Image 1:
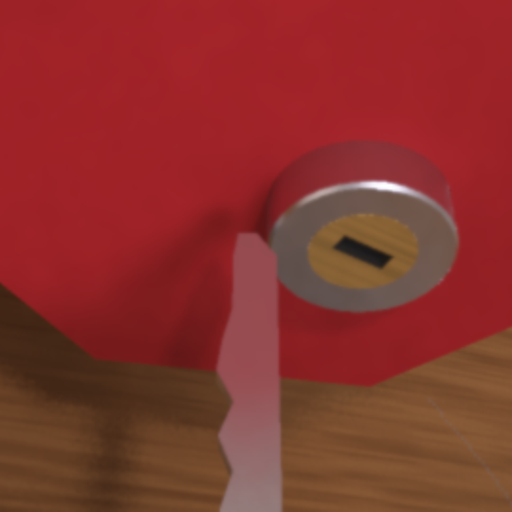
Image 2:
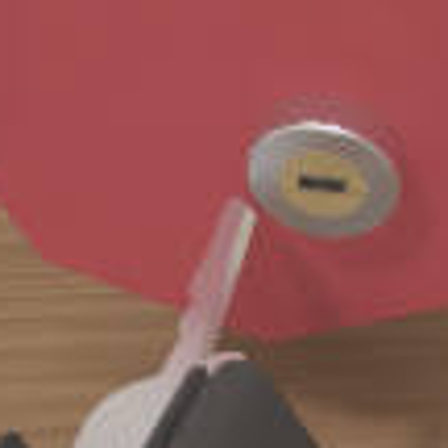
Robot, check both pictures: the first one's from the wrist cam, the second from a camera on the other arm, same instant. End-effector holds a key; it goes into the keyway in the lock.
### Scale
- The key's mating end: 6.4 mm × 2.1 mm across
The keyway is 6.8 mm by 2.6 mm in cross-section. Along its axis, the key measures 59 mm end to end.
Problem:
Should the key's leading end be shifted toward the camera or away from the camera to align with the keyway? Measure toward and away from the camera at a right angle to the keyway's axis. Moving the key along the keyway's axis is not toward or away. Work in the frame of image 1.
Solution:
away

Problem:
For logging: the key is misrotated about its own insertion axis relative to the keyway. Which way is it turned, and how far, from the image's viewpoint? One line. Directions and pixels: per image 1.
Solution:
counterclockwise 32.1 degrees

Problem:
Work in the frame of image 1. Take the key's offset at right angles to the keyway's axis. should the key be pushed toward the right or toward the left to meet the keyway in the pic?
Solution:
toward the right

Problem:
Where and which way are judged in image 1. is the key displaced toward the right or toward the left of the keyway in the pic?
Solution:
toward the left
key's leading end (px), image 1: (247, 239)
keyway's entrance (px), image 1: (363, 252)
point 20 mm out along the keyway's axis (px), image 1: (380, 427)
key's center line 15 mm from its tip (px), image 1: (246, 366)
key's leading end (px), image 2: (238, 202)
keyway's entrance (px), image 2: (322, 184)
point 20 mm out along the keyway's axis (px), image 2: (292, 289)
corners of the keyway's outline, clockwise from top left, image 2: (297, 175), (346, 179), (346, 193), (298, 188)
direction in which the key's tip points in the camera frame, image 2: [0.08, -0.65, 0.76]
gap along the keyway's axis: 0.2 mm
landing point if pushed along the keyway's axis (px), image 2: (238, 202)
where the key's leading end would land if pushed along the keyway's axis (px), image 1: (247, 238)
